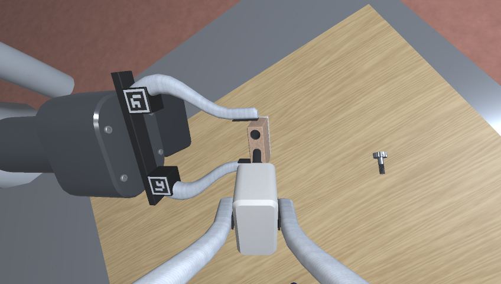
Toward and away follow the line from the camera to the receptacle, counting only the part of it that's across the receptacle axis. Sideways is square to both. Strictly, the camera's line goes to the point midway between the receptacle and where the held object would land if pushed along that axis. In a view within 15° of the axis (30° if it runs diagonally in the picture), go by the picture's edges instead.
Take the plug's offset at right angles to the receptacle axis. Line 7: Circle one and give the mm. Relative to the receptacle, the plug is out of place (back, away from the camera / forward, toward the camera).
Back, away from the camera, 4.5 mm

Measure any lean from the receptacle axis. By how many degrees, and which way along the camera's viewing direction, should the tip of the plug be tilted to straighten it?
8° away from the camera

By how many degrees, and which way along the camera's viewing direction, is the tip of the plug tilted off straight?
8° toward the camera

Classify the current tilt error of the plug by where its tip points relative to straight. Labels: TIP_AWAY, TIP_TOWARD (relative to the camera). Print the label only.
TIP_TOWARD

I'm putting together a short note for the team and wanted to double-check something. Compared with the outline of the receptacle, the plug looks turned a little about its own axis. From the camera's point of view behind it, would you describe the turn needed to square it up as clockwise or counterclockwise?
Counterclockwise

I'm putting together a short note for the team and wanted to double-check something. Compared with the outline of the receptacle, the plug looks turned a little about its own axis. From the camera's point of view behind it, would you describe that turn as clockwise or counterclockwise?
Clockwise

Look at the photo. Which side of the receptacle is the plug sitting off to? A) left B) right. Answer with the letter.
B

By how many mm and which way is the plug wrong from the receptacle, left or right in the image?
3.8 mm right

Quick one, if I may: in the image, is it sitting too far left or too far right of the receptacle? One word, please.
right

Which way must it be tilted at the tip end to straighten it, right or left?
right
